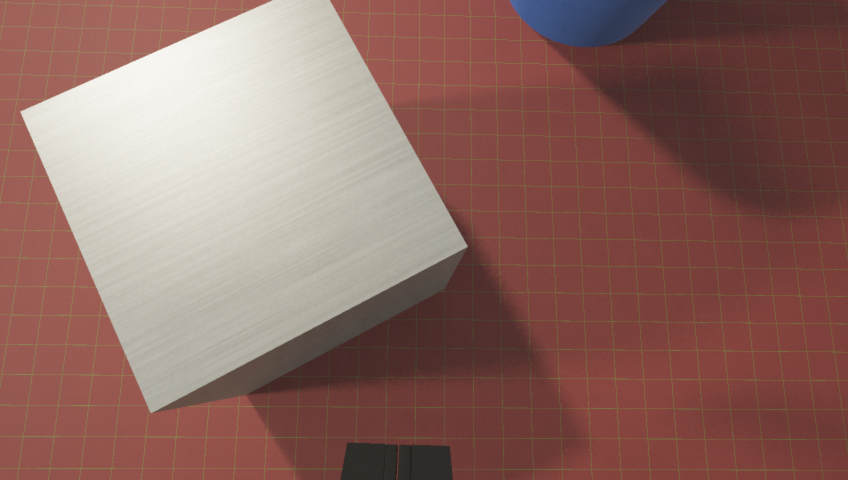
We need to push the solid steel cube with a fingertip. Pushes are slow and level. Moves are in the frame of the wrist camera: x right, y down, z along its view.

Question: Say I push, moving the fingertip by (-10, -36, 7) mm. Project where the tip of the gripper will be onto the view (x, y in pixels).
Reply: (350, 272)

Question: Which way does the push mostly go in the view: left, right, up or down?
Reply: up

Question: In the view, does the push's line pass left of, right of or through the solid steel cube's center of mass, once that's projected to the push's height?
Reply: Right of it

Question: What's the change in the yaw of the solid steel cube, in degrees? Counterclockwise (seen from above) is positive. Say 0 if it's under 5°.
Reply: 6
